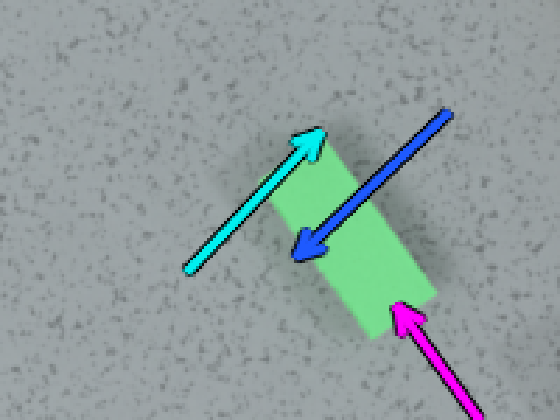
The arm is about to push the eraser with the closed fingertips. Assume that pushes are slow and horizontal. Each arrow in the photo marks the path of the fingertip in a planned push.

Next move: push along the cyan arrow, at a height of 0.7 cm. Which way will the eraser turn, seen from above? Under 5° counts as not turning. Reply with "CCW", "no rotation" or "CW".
CW
